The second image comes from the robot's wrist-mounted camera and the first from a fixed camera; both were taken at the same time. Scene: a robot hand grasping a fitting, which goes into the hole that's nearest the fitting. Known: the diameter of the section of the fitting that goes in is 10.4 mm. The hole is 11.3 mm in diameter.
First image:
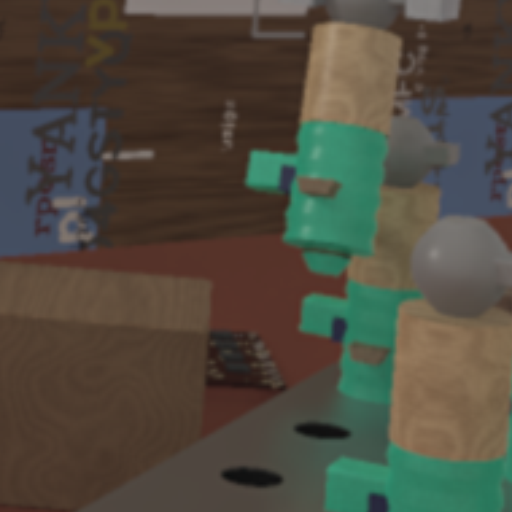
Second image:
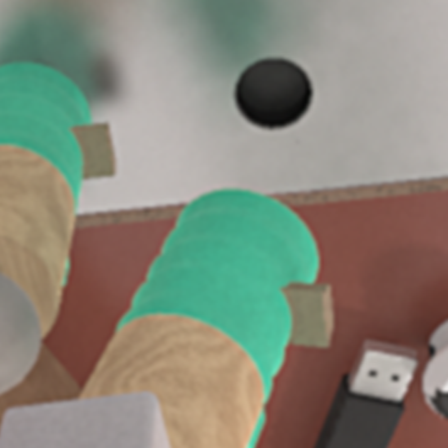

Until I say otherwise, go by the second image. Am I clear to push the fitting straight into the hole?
No. Tilt the fitting's tail end 17° right and 3° to the near side, pivoting on its tip. Shift the fitting 3.4 mm right and 3.6 mm to the near side. Then push it straight in.
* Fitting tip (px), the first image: [324, 272]
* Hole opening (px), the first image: [322, 430]
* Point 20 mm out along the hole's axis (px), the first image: [329, 334]
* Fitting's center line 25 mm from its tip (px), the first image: [341, 155]
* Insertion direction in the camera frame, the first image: [-0.08, 1.00, -0.03]
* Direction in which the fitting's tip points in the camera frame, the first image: [-0.17, 0.93, -0.31]
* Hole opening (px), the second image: [273, 94]
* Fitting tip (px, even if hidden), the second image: [256, 227]
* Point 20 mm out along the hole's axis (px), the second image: [277, 159]
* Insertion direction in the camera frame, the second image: [0.00, -0.60, 0.80]
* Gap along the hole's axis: 31.6 mm
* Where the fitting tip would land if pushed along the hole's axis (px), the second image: [252, 116]
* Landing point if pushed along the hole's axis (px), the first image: [312, 423]
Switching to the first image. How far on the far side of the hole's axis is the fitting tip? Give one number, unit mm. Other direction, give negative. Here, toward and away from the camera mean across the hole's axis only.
4.5
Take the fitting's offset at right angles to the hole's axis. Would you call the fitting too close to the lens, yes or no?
No
